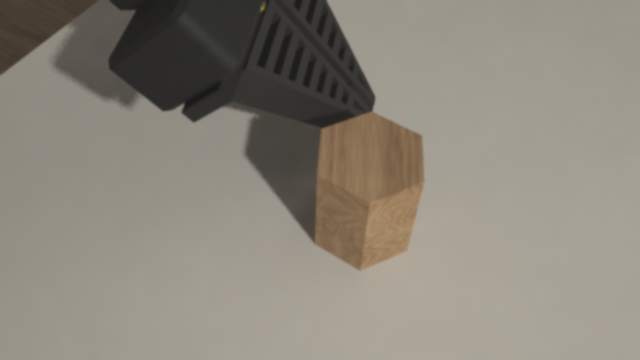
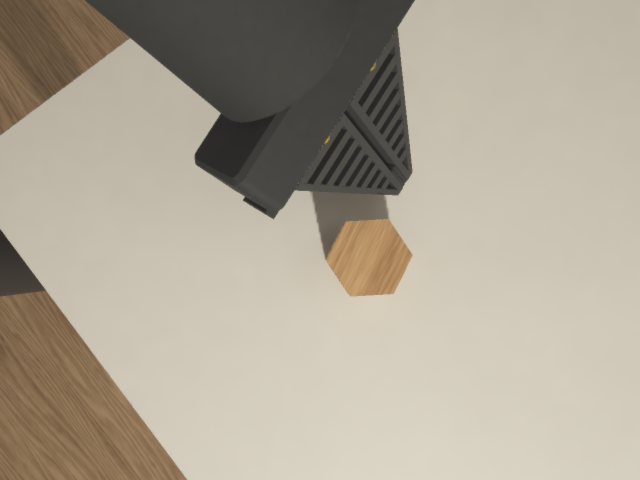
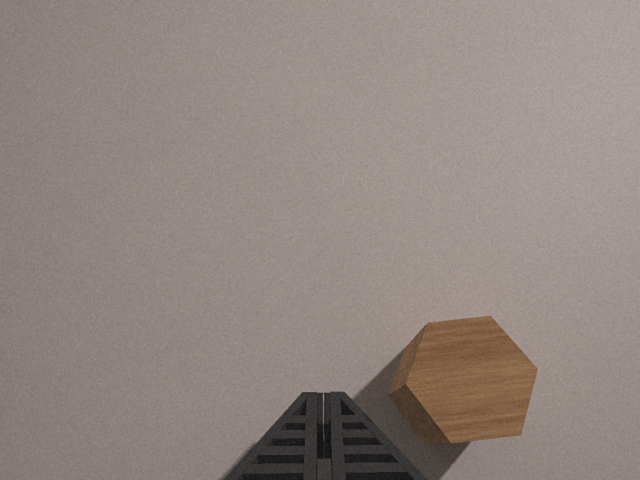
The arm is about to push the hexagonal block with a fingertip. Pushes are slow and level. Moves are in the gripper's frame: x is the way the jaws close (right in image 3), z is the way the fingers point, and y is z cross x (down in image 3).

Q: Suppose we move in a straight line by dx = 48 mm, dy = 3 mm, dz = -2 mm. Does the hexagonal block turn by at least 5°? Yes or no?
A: Yes
